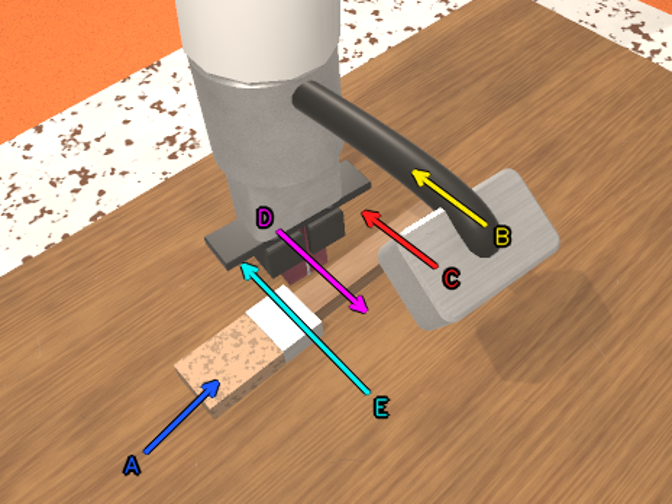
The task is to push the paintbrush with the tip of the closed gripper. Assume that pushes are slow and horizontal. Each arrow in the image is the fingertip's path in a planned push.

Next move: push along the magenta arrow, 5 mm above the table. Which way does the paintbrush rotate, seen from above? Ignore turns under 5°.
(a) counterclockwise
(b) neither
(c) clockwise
c
